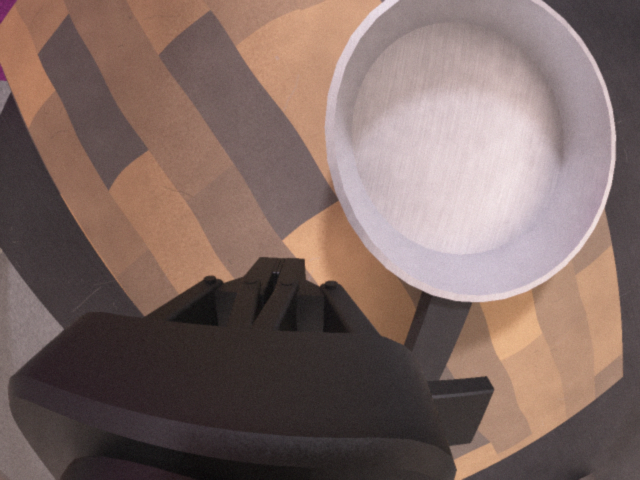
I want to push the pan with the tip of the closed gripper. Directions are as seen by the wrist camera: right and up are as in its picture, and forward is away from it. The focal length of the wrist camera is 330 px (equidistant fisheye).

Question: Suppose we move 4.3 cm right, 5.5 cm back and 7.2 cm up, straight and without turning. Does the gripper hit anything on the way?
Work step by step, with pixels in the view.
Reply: Path of the gripper's tip: (282, 278) to (401, 66)
Height above the table: 3.0 cm to 5.9 cm
Nothing is in the way.
Answer: No

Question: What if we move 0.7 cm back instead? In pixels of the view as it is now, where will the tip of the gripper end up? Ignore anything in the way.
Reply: (280, 280)

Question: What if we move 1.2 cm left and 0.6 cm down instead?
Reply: (256, 291)

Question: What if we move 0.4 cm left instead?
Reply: (273, 278)

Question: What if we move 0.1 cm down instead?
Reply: (282, 280)
